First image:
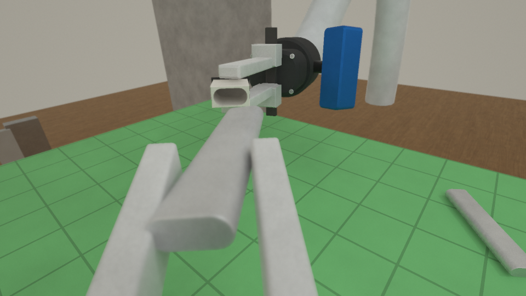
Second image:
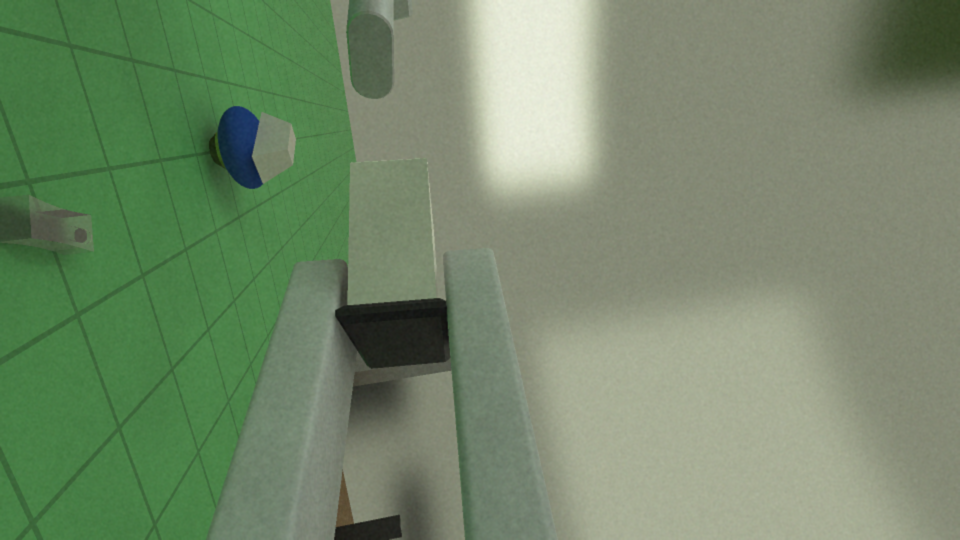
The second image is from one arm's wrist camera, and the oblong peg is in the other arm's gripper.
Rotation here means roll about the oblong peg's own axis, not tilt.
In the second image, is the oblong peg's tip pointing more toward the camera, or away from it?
Toward

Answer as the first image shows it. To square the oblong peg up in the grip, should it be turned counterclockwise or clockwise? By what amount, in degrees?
Clockwise, 6 deg

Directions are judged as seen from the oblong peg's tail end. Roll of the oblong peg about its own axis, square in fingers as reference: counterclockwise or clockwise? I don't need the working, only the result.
Counterclockwise

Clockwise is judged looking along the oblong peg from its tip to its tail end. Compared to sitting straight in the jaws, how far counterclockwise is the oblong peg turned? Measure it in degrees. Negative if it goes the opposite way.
-6

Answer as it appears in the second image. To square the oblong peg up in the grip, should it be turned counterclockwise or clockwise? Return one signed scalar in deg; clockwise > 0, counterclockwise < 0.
-6
